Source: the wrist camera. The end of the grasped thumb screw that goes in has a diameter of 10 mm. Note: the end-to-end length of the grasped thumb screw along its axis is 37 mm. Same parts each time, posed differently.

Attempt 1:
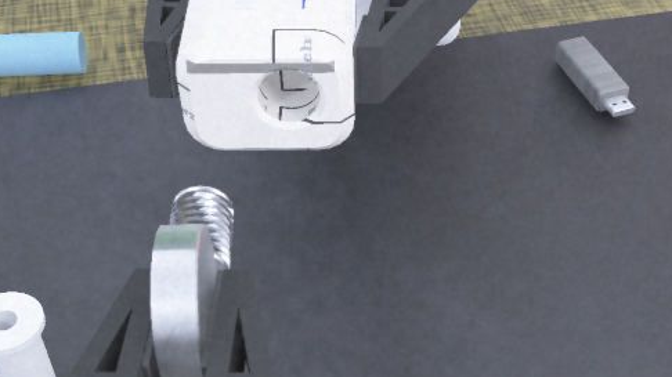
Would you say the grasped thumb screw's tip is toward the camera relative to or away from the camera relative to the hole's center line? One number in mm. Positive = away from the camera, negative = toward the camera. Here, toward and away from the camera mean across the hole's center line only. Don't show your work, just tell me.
+3.1
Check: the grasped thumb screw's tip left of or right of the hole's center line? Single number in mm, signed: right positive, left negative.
-11.9
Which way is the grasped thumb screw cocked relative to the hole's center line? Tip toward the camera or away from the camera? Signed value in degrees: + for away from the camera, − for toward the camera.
-2

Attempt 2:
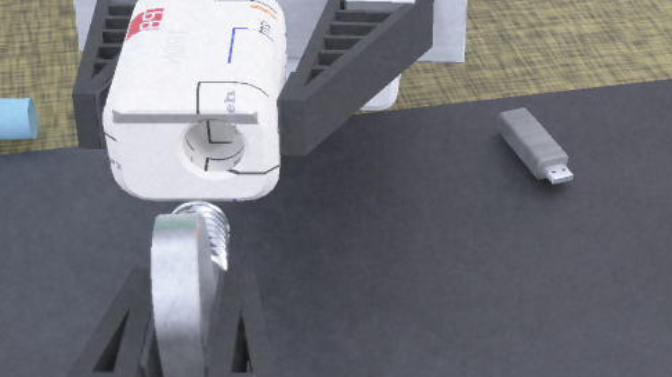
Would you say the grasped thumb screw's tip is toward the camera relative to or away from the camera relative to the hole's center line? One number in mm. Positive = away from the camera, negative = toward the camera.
-2.4
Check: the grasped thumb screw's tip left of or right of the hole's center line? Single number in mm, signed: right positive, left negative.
-0.5
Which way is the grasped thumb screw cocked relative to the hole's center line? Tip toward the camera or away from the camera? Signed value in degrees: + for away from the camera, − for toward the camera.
+4

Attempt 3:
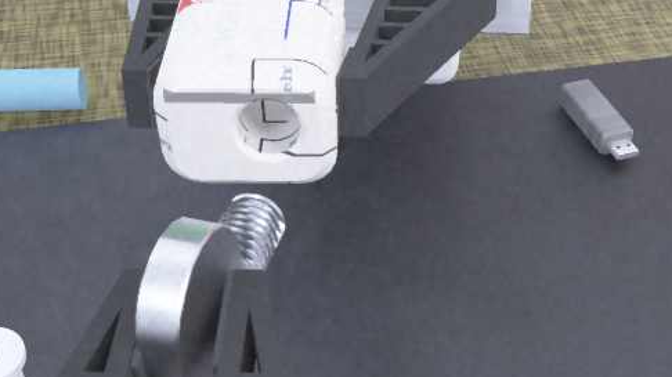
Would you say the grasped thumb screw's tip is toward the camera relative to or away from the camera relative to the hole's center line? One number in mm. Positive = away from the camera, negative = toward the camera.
+2.6
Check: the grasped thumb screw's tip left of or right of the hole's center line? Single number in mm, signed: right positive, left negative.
+0.4
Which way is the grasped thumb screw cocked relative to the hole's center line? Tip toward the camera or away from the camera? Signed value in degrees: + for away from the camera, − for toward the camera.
-4

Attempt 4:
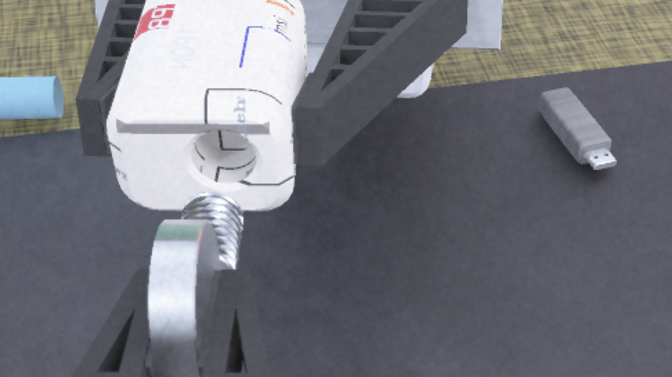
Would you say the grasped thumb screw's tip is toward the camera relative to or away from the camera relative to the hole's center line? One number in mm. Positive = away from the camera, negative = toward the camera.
0.0
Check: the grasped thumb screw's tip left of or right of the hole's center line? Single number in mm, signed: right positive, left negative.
+0.1
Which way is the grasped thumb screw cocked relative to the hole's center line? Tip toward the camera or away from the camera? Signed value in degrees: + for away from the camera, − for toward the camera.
0

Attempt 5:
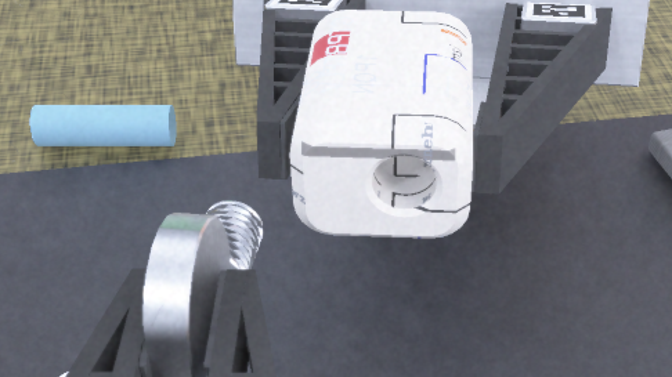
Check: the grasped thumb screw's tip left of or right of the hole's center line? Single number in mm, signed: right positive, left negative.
-26.6
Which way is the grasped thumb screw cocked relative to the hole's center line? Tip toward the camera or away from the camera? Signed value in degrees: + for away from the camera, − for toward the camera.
+3

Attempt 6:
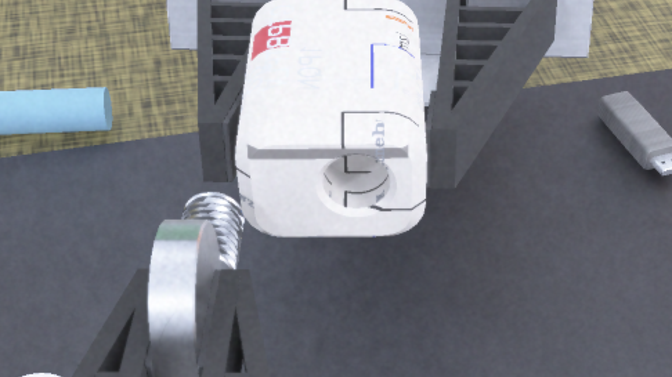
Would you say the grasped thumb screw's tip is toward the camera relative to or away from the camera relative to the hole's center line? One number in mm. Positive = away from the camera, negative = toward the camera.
+4.8
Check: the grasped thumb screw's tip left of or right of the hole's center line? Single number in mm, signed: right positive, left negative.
-22.4
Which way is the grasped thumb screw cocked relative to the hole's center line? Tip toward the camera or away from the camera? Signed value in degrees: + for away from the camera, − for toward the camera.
0

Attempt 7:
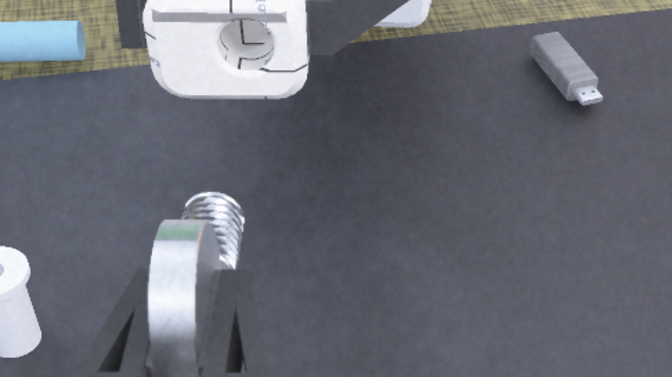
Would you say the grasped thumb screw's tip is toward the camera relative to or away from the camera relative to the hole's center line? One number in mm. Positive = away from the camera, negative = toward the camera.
0.0
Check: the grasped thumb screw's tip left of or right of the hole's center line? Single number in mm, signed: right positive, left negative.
0.0
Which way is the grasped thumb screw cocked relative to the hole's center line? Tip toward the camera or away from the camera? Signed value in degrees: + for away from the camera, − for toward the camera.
0

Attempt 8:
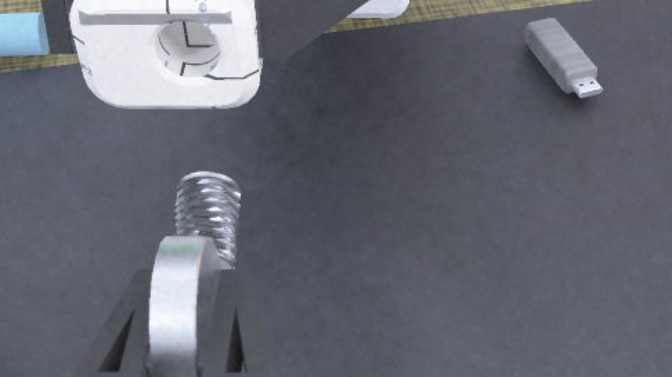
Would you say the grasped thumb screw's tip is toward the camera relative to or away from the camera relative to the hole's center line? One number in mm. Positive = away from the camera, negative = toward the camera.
+3.9
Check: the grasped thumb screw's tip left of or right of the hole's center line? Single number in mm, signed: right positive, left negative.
+8.0
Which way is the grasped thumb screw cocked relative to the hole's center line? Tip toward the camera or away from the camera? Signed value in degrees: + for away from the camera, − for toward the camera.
-16
